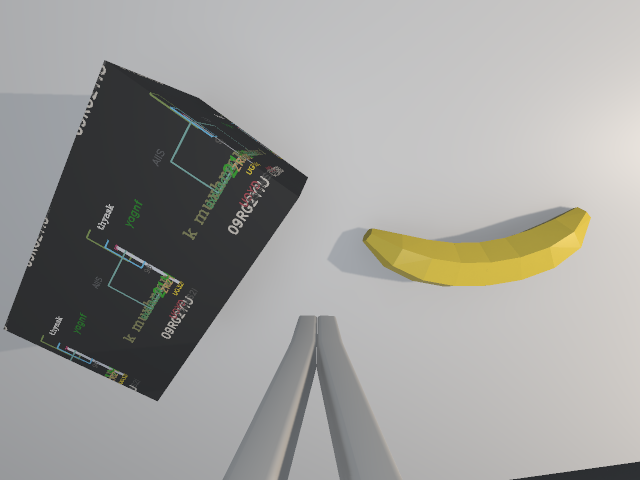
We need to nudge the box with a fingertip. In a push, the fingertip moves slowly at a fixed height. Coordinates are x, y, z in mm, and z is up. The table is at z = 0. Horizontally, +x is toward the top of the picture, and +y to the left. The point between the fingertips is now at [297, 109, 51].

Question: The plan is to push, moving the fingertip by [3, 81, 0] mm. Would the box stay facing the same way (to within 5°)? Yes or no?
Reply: No
